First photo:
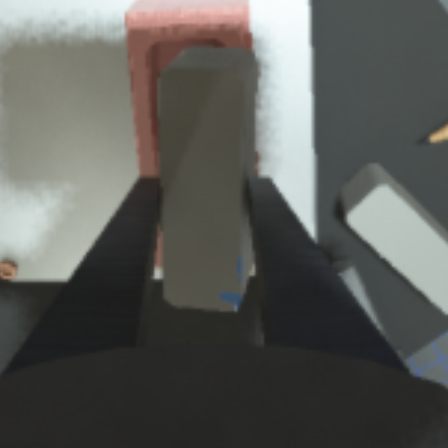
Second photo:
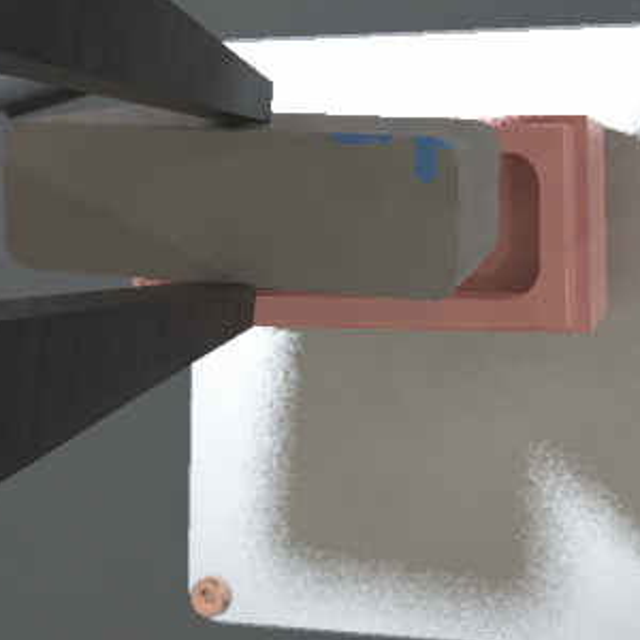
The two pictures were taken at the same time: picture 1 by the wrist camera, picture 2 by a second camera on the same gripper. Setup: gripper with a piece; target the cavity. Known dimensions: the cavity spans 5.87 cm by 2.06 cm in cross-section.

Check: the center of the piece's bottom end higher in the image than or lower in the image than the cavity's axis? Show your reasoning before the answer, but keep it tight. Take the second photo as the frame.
Leading end at (293, 179), cavity at (339, 225)
Gap along the axis ≈ 12.7 mm
Pushed straight in, it lands at (328, 179)
Its miss has a component of 46.0 px up in the image
Scale that way ≈ 6.91 px/mm
Offset = 46.0 / 6.91 = 6.7 mm
=> Higher
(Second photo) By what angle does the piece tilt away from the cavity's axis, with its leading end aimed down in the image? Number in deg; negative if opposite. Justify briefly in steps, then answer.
Leading end at (293, 179)
20 mm back along its center line: (223, 206)
If it were straight, that would be at (224, 178)
The difference has a component of 27.8 px down in the image
At about 8.81 px/mm, that's 27.8 / 8.81 = 3.2 mm
Its rear end leans asin(3.2 / 20) = 9° that way, so its leading end points up in the image
=> -9
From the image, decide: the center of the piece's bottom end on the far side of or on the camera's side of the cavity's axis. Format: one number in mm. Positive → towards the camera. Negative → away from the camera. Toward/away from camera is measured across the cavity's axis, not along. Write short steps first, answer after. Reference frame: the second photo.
The second photo: leading end at (293, 179), cavity at (339, 225)
The first photo: leading end at (218, 162), cavity at (194, 152)
Let g be the gap along the axis, d the offset away from the second photo's camera, and s the offset downward in the second photo
s ≈ -6.7 mm
In the second photo it looks 5.4 mm out along the axis: 0.35 g + 0.94 d + 0.06 s = 5.4
In the first photo it looks 1.5 mm out along the axis: 0.35 g - 0.91 d + 0.23 s = 1.5
Solving: g = 12.6 mm, d = 1.5 mm
=> -1.5
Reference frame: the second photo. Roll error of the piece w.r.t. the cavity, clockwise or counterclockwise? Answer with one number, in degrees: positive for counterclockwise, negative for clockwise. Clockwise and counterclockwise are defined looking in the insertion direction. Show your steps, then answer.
Across its leading end, its midline runs from (293, 245) to (293, 112)
Matched to the cavity, that would run from (297, 246) to (290, 111)
So it's rolled about 4° clockwise
=> -4
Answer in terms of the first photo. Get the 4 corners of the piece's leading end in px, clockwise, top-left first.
(179, 45), (258, 48), (254, 270), (183, 264)
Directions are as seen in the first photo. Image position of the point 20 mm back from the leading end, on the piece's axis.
(201, 195)
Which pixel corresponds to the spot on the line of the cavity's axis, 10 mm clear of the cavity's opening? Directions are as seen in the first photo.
(191, 166)
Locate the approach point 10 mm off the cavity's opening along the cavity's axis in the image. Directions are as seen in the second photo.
(313, 228)
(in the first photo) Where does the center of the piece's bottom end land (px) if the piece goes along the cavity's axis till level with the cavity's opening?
(219, 145)
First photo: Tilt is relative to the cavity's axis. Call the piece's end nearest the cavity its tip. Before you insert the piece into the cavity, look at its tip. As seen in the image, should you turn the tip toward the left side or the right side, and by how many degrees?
The left side, 9 degrees
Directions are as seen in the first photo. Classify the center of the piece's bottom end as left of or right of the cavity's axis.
Right
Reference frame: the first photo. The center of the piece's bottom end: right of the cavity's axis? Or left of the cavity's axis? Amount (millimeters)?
Right, 6.2 mm
